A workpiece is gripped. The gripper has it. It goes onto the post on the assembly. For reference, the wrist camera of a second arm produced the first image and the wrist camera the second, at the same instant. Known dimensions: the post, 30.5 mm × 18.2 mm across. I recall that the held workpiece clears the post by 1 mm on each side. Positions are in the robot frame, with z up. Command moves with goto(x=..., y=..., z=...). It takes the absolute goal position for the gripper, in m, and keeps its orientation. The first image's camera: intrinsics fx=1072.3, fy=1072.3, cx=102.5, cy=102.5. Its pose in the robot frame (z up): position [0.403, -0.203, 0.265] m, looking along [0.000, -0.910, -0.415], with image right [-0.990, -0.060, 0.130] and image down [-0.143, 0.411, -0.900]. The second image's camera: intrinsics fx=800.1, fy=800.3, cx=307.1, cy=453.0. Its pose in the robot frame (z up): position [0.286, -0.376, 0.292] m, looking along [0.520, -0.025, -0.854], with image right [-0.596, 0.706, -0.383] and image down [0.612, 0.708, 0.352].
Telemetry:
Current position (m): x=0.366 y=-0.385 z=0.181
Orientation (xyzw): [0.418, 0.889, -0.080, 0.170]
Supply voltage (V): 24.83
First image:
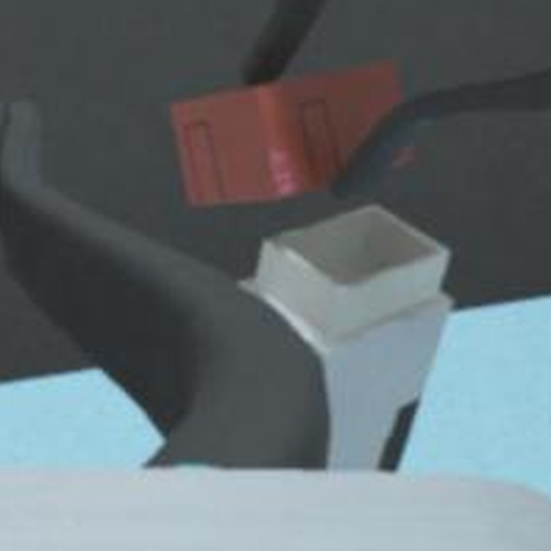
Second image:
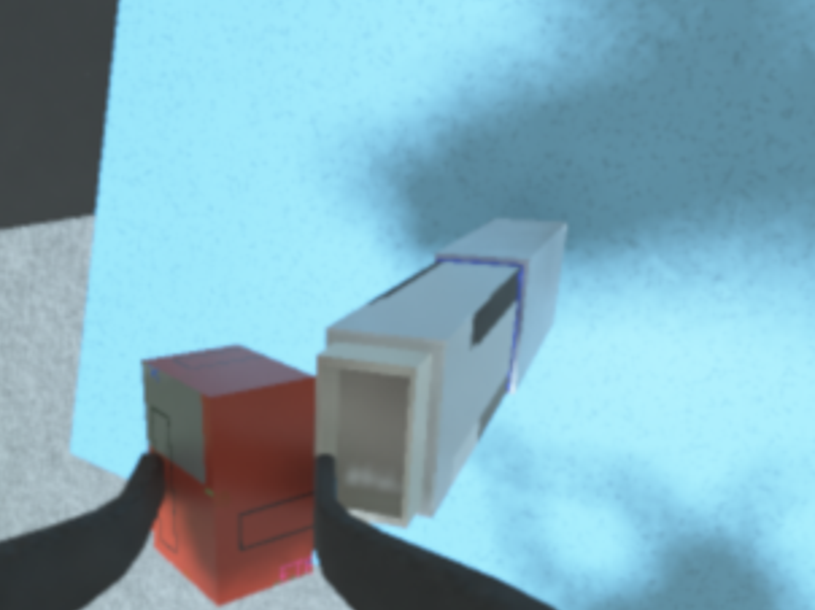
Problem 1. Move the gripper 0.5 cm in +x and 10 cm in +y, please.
goto(x=0.371, y=-0.285, z=0.181)

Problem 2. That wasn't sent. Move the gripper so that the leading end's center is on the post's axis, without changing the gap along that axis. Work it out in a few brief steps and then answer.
Now at x=0.366 y=-0.385 z=0.181
Move by x=-0.011 y=0.009 z=0.000
x: 0.366 - 0.011 = 0.355
y: -0.385 + 0.009 = -0.376
z: 0.181 + 0.000 = 0.181
So: goto(x=0.355, y=-0.376, z=0.181)
